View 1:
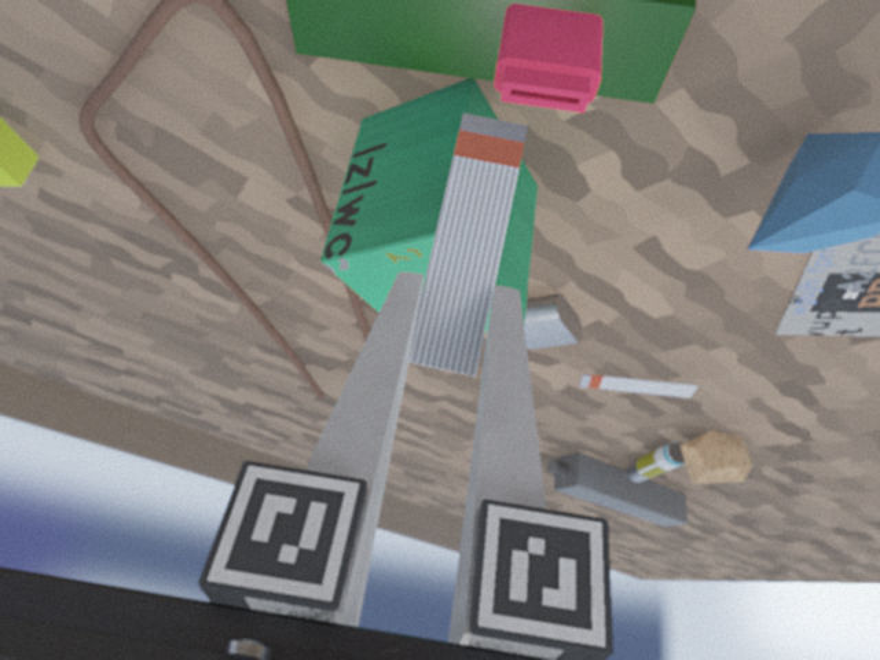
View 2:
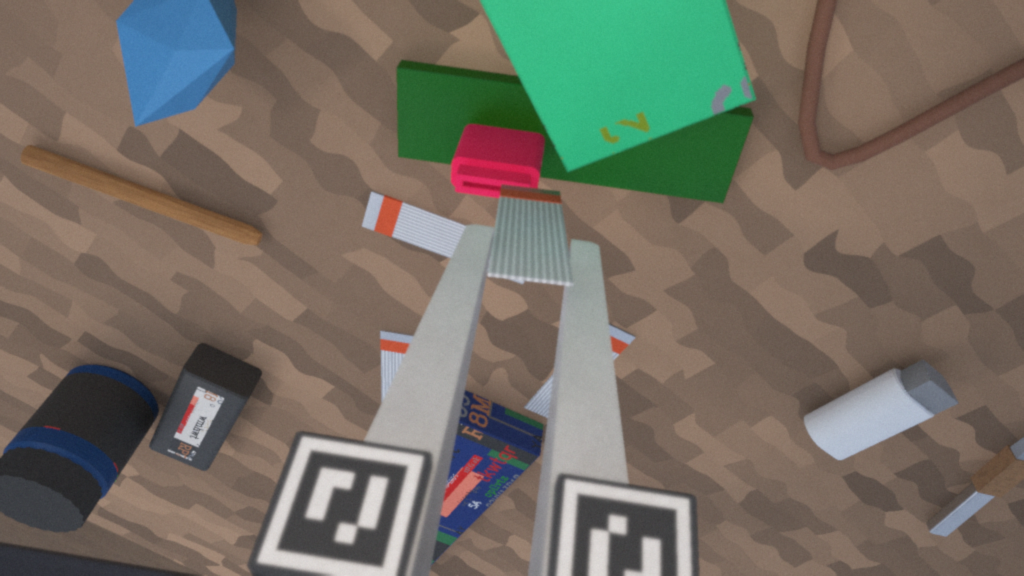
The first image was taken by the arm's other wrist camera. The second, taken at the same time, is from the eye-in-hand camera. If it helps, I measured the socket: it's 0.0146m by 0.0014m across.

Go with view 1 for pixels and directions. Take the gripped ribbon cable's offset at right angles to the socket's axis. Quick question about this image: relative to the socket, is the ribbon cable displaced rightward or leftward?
It's displaced leftward.
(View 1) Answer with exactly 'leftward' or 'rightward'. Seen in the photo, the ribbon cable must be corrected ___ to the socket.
rightward
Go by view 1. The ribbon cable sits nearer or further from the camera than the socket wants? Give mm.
Further, 3.5 mm.
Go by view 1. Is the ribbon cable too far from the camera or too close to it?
Too far from the camera, by 3.5 mm.
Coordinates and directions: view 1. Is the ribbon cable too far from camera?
Yes
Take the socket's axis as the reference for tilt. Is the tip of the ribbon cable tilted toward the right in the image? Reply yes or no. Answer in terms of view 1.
yes
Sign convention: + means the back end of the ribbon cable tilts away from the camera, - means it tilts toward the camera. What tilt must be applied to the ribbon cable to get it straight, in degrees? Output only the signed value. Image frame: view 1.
-16.4
